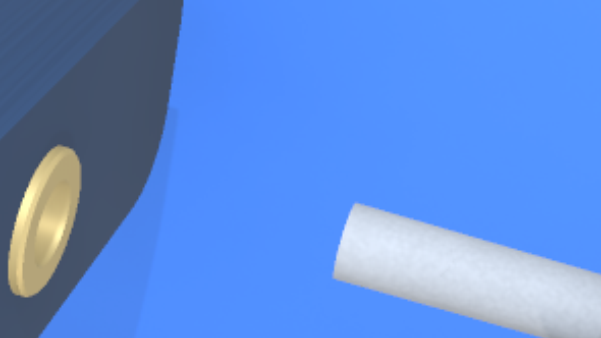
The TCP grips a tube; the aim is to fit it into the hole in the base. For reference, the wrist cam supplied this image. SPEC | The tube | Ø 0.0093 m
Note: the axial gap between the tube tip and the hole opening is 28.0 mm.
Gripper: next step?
Tilt the tube's back end 2° further from the camera, pivoting on its leading end. Move the tube 7 mm toward the bottom of the picture and 13 mm nearer to the camera. Then push it straight in.
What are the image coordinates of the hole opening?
(52, 223)
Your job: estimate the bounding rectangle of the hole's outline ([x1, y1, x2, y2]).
[34, 180, 70, 267]
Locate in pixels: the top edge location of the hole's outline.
(65, 180)
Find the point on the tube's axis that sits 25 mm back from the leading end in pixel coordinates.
(550, 300)
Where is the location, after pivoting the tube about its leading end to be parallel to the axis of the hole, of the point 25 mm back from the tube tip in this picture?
(550, 300)
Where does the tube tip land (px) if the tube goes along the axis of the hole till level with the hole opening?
(101, 170)
